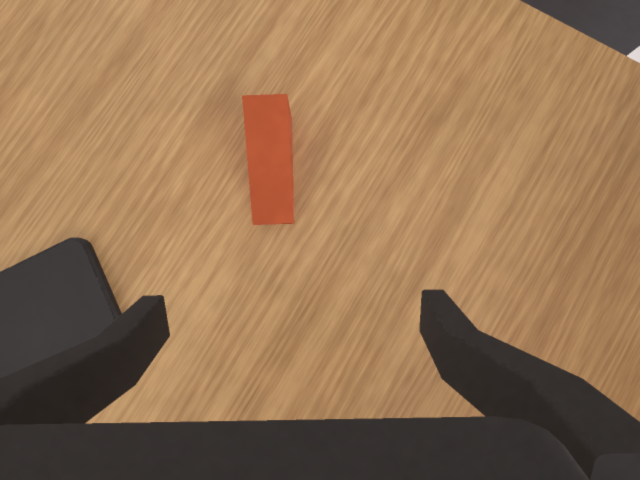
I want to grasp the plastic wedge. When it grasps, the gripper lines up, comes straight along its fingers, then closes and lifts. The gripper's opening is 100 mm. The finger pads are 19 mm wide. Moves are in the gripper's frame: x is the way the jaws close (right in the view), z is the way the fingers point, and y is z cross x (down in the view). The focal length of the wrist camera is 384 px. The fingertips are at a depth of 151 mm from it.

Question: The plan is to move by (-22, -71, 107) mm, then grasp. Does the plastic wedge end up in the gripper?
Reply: Yes.

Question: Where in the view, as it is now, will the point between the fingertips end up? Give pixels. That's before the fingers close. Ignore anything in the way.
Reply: (263, 123)

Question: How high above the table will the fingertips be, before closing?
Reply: 19 mm

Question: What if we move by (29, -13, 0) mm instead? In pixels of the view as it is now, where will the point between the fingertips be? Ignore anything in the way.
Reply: (367, 282)

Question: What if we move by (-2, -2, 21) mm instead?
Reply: (291, 287)

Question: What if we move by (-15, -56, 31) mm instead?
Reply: (257, 163)

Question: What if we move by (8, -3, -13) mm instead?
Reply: (311, 323)
